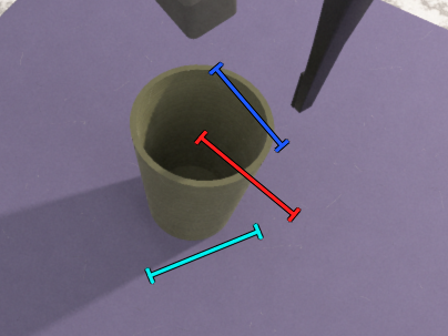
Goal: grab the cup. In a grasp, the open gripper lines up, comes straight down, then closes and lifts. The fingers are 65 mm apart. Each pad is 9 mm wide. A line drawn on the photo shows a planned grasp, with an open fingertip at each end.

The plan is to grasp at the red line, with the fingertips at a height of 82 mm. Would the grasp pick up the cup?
Yes
